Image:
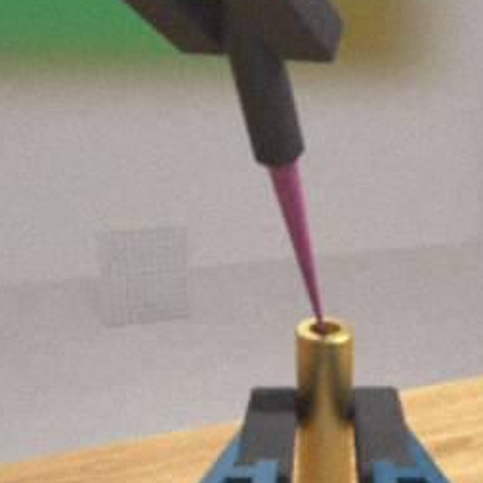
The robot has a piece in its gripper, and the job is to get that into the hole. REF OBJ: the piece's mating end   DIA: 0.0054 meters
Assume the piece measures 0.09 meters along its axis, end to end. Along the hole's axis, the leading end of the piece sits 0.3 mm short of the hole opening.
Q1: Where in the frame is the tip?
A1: (321, 328)
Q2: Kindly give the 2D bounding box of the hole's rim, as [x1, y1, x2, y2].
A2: [308, 321, 340, 335]
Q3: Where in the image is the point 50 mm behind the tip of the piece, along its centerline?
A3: (259, 70)
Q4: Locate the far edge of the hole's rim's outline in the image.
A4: (324, 321)
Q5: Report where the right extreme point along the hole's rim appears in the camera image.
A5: (340, 328)
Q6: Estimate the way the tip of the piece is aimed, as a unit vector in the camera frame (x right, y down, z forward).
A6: [0.19, 0.80, 0.56]
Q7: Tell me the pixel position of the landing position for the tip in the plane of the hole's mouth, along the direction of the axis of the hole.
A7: (321, 329)
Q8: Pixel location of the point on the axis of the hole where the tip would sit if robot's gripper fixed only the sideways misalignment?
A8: (324, 327)
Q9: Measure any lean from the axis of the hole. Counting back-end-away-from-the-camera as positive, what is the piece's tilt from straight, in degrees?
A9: -9 degrees
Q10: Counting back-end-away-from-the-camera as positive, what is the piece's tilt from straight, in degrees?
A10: -9 degrees
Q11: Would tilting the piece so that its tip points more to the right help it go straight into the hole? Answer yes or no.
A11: no
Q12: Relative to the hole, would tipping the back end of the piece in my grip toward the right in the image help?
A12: Yes
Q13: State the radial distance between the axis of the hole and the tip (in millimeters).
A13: 1 mm
